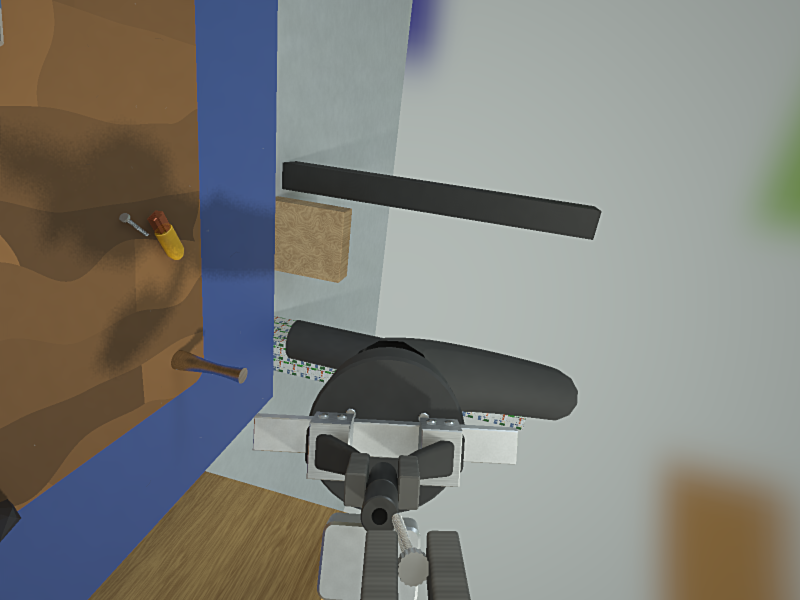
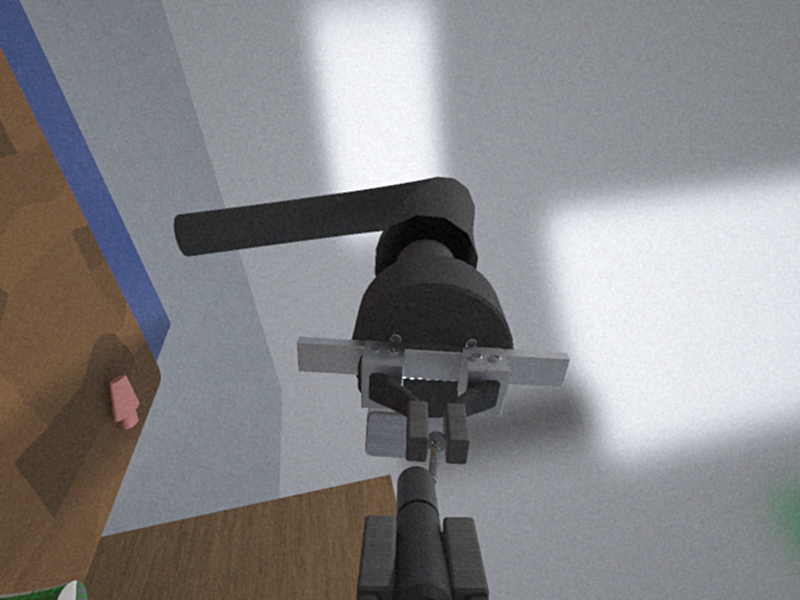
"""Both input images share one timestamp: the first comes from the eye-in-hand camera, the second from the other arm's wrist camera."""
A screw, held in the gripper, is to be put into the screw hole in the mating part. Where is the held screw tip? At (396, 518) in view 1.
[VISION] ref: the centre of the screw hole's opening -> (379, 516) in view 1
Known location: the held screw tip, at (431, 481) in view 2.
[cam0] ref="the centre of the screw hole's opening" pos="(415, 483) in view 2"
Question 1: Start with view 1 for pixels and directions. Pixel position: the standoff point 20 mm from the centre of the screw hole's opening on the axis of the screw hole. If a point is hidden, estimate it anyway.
(377, 544)
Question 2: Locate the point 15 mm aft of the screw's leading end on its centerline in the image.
(405, 543)
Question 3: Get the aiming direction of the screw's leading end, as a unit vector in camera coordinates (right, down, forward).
[-0.14, 0.10, 0.99]
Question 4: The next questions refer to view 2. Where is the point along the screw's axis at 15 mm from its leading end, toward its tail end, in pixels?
(434, 456)
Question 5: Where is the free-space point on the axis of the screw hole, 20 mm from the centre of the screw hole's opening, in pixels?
(413, 453)
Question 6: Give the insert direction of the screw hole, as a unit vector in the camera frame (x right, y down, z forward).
[0.00, 0.07, -1.00]
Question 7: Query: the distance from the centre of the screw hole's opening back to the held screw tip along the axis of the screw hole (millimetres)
1
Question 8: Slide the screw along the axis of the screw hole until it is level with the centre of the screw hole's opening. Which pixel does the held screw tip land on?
(432, 484)
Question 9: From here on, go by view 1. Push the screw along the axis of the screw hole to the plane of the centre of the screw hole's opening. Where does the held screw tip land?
(396, 516)
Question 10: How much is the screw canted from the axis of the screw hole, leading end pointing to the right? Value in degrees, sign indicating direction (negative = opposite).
-7
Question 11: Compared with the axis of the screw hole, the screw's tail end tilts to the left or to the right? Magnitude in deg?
7 deg right
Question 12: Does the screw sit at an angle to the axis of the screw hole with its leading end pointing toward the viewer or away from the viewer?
toward
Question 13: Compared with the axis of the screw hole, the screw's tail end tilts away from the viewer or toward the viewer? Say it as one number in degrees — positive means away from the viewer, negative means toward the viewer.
+4
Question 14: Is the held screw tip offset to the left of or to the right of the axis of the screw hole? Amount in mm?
5 mm right
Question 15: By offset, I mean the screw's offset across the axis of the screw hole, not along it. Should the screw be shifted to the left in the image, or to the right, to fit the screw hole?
It should be shifted to the left.
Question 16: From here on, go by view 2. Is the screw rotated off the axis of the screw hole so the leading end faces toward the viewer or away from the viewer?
away
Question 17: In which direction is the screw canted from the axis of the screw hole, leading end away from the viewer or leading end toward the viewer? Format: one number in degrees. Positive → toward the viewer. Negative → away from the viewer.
-3
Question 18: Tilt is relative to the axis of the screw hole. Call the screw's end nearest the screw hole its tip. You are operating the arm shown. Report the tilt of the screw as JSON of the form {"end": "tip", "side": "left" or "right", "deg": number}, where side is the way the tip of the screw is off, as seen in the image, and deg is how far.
{"end": "tip", "side": "left", "deg": 8}
